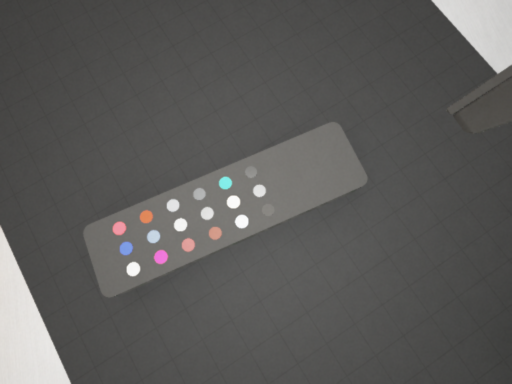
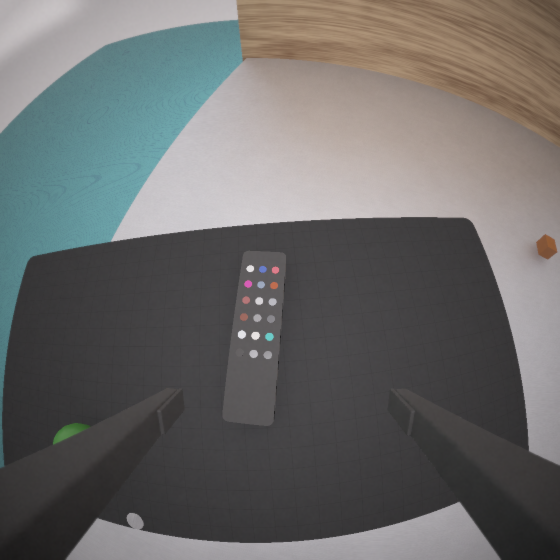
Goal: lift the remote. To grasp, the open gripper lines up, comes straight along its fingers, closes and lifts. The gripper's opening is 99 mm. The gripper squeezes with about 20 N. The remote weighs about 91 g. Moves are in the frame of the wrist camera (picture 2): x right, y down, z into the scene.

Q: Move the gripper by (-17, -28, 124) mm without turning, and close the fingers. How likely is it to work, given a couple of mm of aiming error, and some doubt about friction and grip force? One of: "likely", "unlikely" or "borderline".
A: likely
